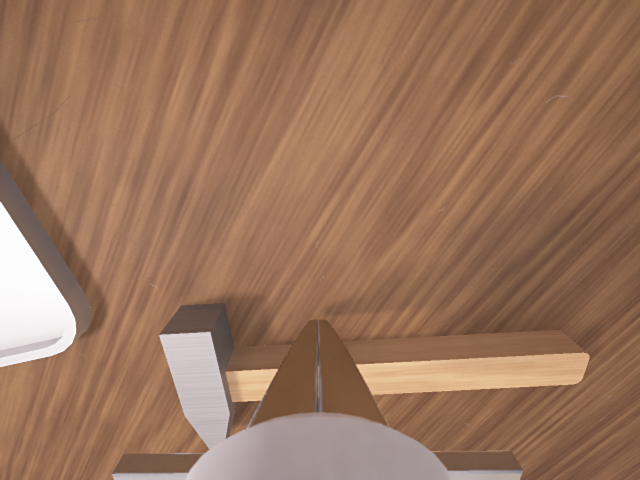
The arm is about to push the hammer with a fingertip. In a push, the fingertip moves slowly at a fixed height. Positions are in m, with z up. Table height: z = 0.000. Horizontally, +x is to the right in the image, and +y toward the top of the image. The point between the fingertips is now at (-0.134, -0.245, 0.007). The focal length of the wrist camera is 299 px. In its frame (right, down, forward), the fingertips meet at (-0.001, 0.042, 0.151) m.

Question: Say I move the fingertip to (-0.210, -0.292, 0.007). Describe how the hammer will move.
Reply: It slides along with almost no turn.
